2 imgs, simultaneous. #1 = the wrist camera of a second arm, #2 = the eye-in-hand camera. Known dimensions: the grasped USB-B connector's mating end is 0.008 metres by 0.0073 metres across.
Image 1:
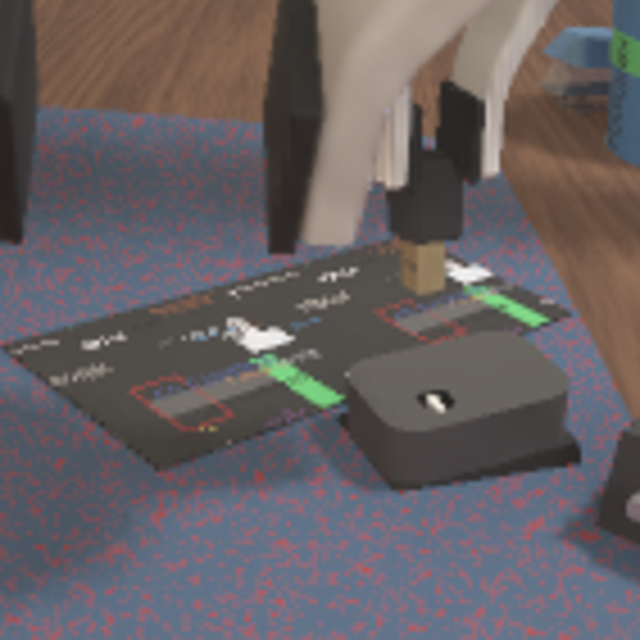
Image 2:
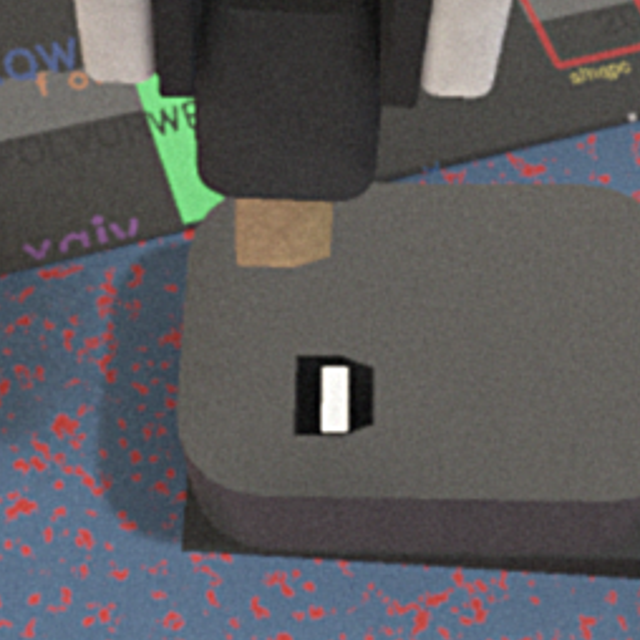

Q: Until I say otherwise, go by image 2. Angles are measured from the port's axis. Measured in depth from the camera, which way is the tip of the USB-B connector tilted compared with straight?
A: Toward the camera
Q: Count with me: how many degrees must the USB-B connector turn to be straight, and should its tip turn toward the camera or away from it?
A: 8.1 degrees, away from the camera.
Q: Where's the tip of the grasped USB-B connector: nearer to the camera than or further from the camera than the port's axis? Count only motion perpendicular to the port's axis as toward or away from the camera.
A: Further
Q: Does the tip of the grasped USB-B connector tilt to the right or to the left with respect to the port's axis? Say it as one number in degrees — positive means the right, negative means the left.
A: -3.9
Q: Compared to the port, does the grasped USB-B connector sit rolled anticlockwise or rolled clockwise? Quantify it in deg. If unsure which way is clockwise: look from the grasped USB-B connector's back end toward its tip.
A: 0.0 degrees
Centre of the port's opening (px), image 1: (436, 400)
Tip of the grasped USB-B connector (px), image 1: (424, 287)
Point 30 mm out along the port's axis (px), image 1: (441, 283)
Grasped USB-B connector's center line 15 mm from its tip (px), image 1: (424, 220)
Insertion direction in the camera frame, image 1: [0.07, 0.89, 0.45]
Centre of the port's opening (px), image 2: (334, 395)
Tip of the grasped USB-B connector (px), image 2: (284, 228)
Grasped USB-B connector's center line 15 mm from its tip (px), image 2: (288, 100)
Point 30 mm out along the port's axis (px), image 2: (328, 237)
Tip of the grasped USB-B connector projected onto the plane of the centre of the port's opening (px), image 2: (297, 383)
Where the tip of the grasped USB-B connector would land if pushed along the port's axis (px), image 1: (420, 401)
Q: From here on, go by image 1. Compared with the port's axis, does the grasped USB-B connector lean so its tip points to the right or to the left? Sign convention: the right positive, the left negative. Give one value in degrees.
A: 1.1
